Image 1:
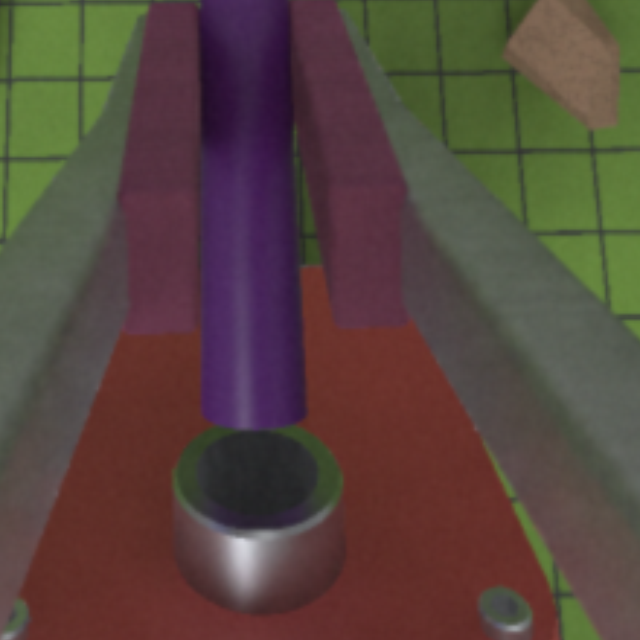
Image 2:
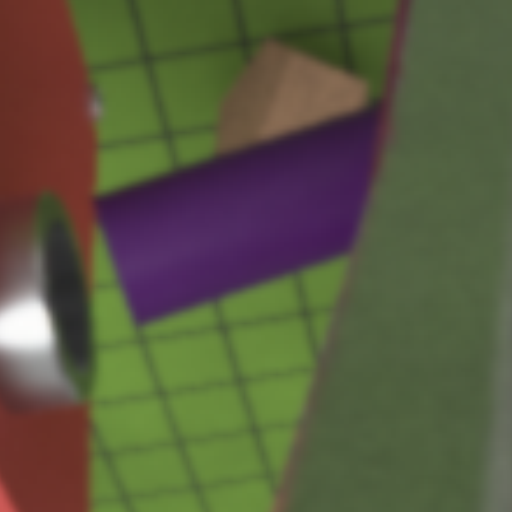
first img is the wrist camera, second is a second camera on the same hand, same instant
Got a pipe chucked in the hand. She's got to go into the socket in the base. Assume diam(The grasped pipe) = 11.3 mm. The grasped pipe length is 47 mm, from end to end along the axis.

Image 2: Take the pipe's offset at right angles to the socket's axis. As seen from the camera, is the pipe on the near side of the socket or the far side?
far
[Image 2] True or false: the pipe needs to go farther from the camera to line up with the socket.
False
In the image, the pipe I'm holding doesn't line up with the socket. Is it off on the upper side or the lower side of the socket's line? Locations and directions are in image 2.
upper
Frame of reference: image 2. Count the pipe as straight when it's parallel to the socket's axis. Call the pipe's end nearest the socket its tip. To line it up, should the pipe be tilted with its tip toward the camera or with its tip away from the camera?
Tilt it 10° with its tip away from the camera.
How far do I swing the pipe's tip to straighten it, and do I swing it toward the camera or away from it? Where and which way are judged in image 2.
10°, away from the camera
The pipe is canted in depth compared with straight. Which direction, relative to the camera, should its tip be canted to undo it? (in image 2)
Away from the camera
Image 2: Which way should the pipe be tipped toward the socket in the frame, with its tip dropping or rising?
rising
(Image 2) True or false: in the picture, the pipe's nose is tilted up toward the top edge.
False
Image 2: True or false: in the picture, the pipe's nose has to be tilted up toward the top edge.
True
